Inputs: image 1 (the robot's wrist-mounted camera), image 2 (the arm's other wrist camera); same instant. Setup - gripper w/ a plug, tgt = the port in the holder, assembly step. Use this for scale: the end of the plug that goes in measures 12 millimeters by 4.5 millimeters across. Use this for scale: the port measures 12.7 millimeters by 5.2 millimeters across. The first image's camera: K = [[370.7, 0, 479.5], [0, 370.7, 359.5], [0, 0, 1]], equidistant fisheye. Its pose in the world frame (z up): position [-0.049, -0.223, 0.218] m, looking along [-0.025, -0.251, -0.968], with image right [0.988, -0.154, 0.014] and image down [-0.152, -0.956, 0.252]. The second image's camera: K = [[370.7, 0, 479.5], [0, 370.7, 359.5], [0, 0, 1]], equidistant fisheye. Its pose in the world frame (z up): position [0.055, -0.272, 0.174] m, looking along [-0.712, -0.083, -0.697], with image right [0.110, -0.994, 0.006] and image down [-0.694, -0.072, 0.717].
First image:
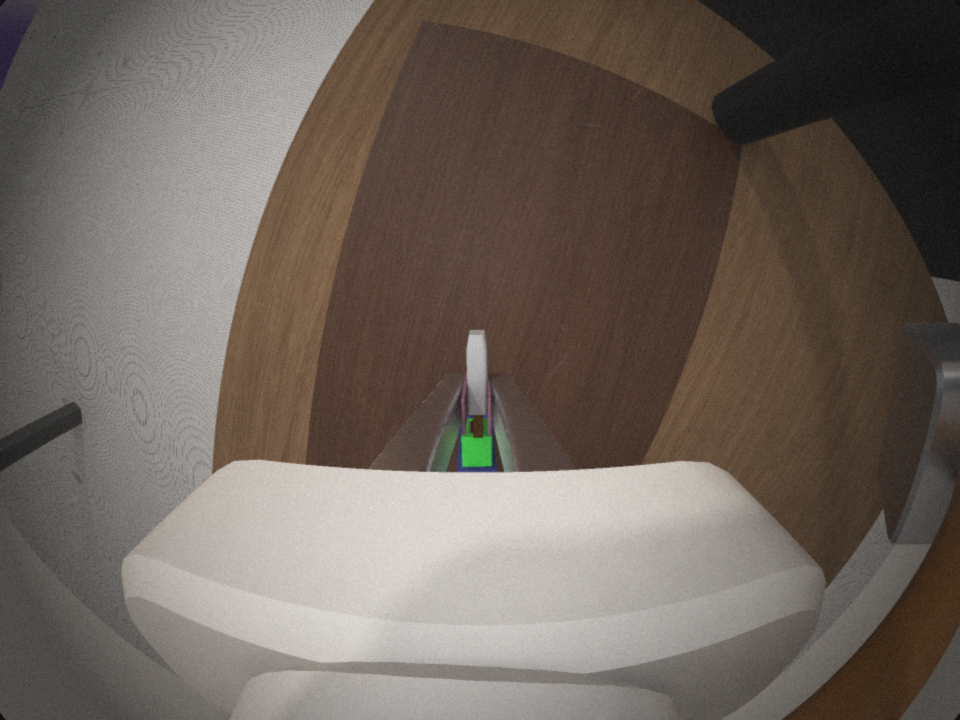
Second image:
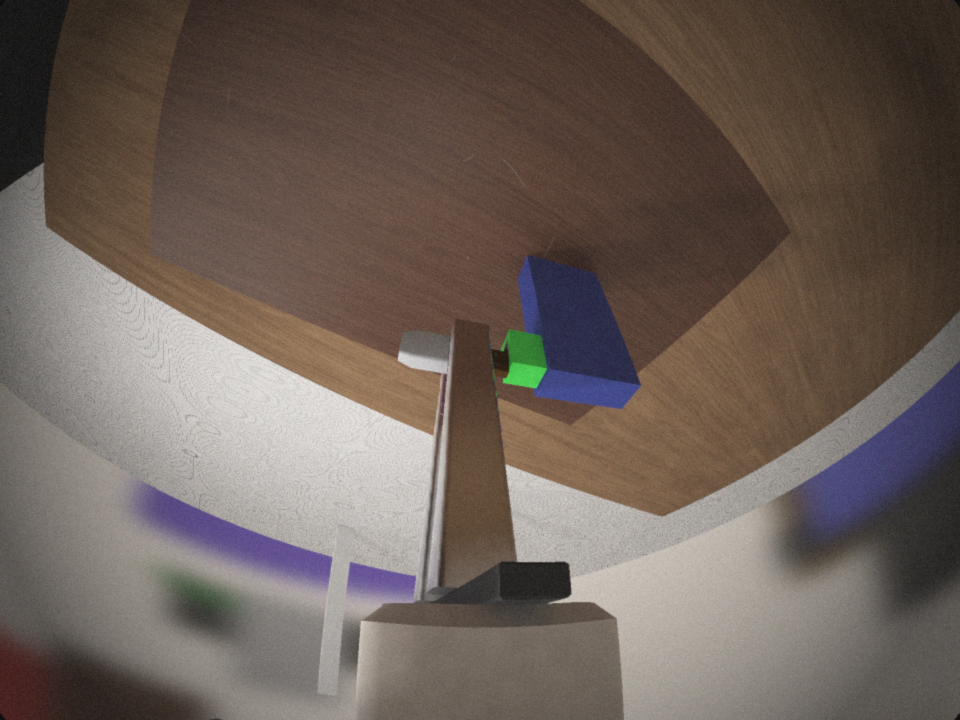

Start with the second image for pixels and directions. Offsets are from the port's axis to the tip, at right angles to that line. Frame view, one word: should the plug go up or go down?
up
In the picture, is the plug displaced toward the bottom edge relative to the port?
Yes
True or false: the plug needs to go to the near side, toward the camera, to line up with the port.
False
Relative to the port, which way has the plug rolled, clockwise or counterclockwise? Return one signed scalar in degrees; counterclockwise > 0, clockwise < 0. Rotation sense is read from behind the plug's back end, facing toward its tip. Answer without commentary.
-1
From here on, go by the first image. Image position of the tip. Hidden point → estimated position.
(478, 432)
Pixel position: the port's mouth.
(476, 426)
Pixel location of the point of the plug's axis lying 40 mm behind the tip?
(477, 347)
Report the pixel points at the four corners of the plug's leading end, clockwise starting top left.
(473, 427), (483, 427), (482, 438), (472, 438)
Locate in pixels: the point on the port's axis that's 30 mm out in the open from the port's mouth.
(475, 366)
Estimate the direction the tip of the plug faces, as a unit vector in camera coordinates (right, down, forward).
[0.01, 0.97, 0.25]
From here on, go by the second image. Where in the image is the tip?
(507, 365)
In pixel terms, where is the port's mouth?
(506, 355)
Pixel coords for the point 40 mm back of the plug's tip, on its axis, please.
(416, 348)
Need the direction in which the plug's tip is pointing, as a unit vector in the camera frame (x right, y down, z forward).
[0.97, 0.17, 0.19]
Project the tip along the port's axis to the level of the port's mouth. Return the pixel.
(507, 365)
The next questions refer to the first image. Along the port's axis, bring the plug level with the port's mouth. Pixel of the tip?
(478, 432)
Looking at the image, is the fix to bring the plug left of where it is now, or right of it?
The fix is to bring it left.
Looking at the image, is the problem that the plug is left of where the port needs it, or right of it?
It's right of it.
